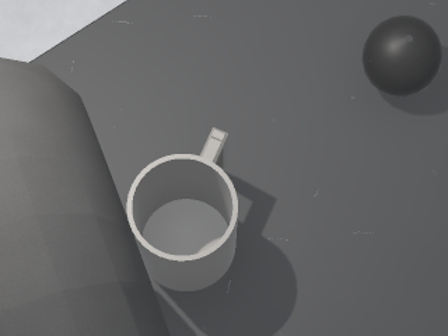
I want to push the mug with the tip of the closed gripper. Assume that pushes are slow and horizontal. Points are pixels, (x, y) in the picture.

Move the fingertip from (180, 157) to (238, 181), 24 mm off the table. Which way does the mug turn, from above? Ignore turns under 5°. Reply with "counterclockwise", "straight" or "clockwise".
clockwise
